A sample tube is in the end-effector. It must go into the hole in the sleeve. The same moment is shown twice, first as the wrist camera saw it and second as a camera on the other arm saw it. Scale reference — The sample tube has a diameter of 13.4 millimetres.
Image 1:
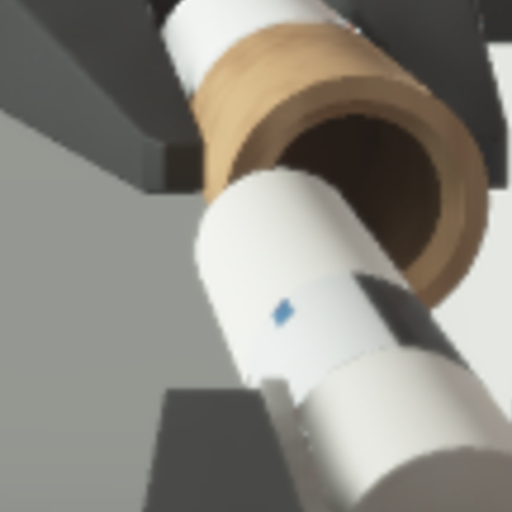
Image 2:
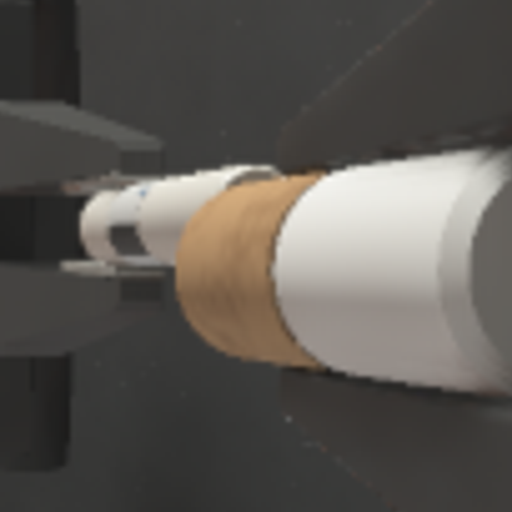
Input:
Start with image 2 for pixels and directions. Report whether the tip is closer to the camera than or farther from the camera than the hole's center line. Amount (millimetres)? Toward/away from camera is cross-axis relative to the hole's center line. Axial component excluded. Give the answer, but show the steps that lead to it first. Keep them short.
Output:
Image 2: tip at [258, 214], hole at [256, 271]
Image 1: tip at [276, 245], hole at [357, 207]
Let g be the gap along the axis, d the offset away from image 2's camera, and s the offset downward in image 2
s ≈ -7.4 mm
In image 2 it looks -0.3 mm out along the axis: 0.43 g - 0.9 d - 0.05 s = -0.3
In image 1 it looks -1.5 mm out along the axis: 0.34 g + 0.72 d + 0.61 s = -1.5
Solving: g = 3.6 mm, d = 2.5 mm
Final answer: Farther, 2.5 mm
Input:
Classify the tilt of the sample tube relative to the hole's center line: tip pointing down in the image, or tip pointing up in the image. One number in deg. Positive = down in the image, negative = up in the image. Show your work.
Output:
Tip at [258, 214]
50 mm back along its center line: [129, 226]
If it were straight, that would be at [129, 226]
The difference has a component of 0.0 px down in the image
At about 5.91 px/mm, that's 0.0 / 5.91 = 0.0 mm
Its tail end leans asin(0.0 / 50) = 0° that way
Final answer: 0
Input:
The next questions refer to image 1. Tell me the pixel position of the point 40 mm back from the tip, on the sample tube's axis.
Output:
[388, 442]
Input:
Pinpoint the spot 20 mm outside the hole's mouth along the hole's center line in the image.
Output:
[415, 282]
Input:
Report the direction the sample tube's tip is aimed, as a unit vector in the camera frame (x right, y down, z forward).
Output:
[-0.04, -0.12, 0.99]
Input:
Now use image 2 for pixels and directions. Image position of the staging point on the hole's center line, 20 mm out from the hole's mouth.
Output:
[195, 271]
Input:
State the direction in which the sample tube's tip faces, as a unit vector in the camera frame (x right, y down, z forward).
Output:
[0.26, 0.00, -0.97]
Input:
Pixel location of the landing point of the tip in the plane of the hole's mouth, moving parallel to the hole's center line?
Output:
[271, 213]
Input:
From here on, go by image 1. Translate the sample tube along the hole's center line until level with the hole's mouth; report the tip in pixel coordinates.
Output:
[268, 232]
